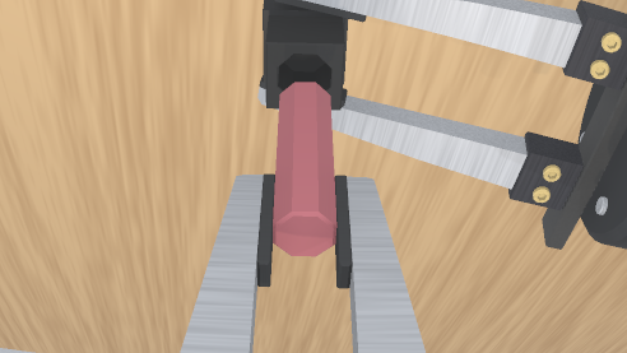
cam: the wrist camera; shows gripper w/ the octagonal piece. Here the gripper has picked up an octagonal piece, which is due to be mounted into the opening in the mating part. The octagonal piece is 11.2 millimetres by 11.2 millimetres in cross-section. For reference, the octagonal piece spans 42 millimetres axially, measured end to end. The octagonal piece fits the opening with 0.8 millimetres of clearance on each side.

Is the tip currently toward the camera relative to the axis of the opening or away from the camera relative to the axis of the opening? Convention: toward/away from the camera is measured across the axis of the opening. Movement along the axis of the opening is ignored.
Toward
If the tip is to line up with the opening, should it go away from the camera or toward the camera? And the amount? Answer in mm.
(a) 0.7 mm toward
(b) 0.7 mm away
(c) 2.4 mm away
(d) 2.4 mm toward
c
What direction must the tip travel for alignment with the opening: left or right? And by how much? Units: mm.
Left, 0.1 mm
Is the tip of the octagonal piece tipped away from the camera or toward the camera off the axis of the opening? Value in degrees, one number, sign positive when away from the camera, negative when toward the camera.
-1
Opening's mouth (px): (304, 77)
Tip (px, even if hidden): (304, 101)
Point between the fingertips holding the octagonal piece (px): (304, 186)
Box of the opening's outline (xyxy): [277, 54, 331, 100]
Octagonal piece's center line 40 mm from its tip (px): (304, 228)
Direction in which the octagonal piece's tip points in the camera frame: [0.01, -0.57, 0.82]
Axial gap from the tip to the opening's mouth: 14.3 mm
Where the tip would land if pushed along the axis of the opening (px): (305, 69)
